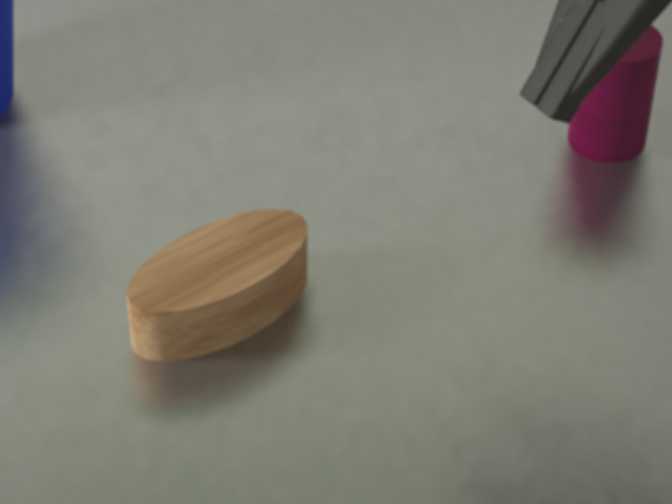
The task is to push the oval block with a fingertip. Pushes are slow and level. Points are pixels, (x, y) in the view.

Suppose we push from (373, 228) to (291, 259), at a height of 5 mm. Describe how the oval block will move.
It slides along with almost no turn.
